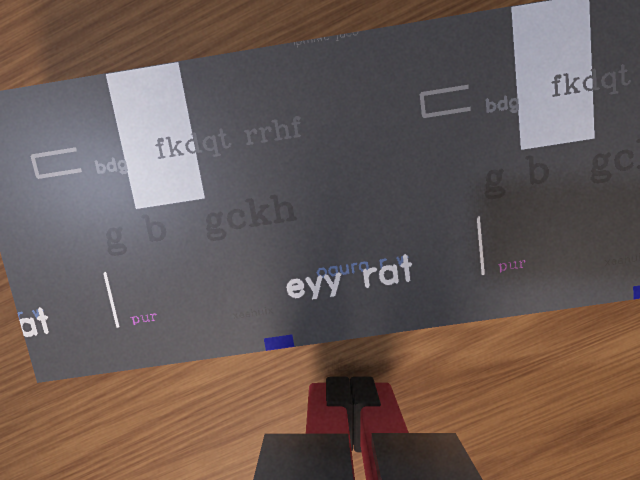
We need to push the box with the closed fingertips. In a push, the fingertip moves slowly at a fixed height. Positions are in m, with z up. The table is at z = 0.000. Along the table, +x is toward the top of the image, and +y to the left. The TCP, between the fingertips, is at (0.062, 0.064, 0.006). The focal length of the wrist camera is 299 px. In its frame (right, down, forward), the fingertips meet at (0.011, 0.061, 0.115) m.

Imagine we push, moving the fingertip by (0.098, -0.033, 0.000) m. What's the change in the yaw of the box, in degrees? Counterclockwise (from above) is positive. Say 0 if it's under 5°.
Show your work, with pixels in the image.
The push goes from (349, 398) to (449, 135).
In the image, it goes mostly up.
The center of mass is at (315, 201).
The push's line passes right of the center of mass.
Pushing up, right of the center of mass, turns it counterclockwise.
Answer: 34

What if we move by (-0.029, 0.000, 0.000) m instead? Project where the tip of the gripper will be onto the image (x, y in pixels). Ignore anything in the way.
(348, 467)
